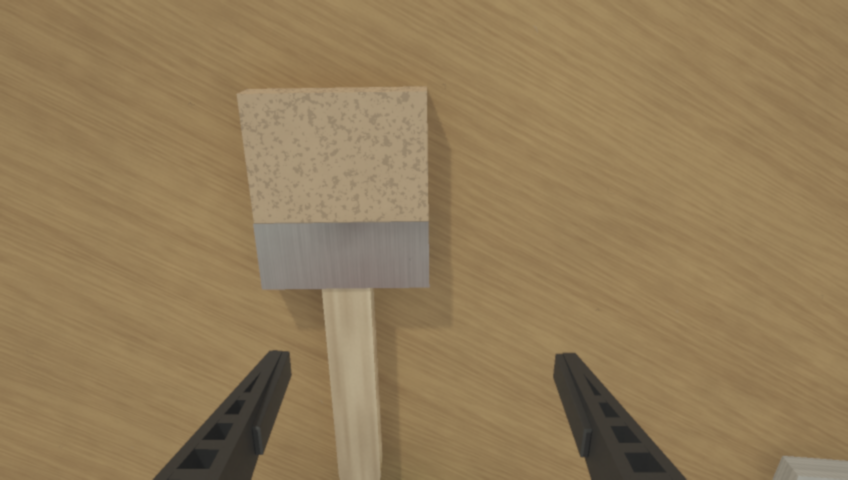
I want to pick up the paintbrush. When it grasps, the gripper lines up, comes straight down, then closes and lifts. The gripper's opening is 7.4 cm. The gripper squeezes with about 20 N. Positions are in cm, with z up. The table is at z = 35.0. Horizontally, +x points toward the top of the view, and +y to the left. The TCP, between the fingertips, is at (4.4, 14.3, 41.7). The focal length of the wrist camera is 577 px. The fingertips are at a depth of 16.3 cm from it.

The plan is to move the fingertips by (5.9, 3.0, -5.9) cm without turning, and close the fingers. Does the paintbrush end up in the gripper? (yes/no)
yes

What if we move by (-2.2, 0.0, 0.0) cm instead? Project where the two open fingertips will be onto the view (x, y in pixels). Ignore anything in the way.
(297, 426) and (547, 428)

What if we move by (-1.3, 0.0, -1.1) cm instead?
(302, 378) and (542, 379)
